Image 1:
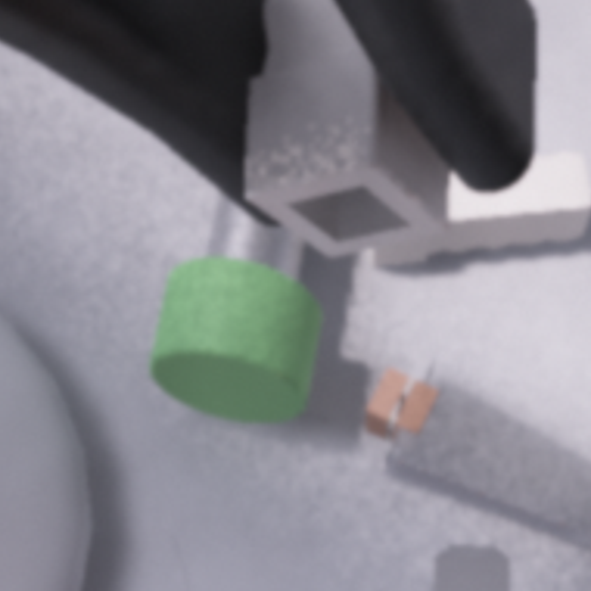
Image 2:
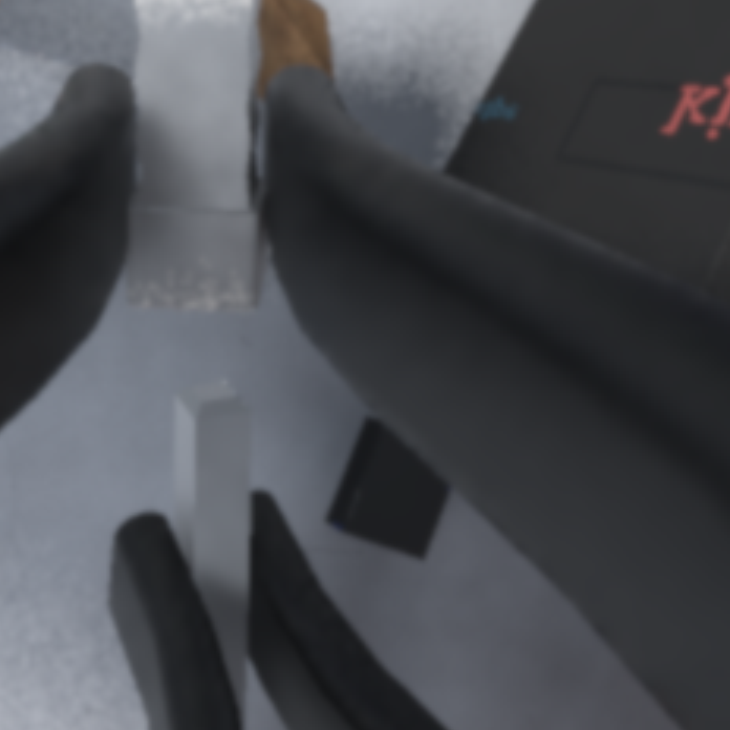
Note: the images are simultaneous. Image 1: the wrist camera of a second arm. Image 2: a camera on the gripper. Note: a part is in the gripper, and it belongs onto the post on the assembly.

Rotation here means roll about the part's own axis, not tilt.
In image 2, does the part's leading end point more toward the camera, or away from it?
Away
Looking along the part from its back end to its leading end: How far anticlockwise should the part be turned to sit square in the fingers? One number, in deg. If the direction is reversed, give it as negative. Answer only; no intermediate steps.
7.4
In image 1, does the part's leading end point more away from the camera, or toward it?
Toward
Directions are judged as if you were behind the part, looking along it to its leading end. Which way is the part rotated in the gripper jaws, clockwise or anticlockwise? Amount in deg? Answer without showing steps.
Clockwise, 7.4 degrees
